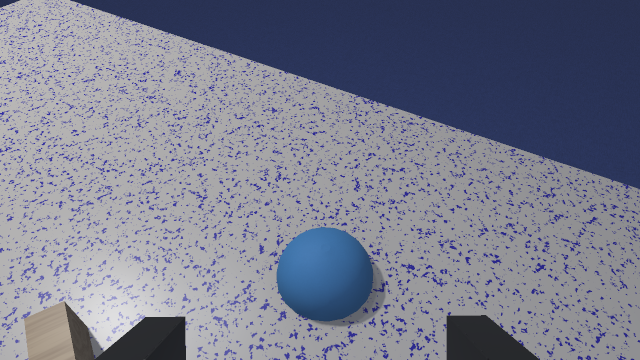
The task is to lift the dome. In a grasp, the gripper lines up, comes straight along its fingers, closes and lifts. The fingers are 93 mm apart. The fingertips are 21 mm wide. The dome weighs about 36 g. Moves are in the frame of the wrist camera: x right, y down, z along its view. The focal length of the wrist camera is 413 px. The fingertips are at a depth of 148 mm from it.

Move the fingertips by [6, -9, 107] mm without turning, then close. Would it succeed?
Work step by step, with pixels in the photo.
Open fingertips: [251, 261] and [402, 261]
Their height above the table: 14 mm
Way in: clear.
The fingers overlap it by 21 mm from their tips.
Width at the pads: 57 mm
Once gripped, the pads press on it about 15° from head-on.
Weight: about 36 g
Center of mass: [325, 265]
The pads can hold that.
Answer: Yes.

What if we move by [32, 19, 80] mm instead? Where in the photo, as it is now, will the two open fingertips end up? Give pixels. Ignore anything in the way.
[291, 322] and [460, 321]

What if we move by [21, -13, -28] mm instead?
[227, 341] and [547, 339]

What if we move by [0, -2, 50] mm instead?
[219, 300] and [414, 299]

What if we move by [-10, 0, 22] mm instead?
[178, 324] and [404, 323]

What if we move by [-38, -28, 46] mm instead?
[137, 247] and [336, 246]

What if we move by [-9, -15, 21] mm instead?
[180, 288] and [408, 287]

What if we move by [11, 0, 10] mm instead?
[222, 336] and [466, 334]
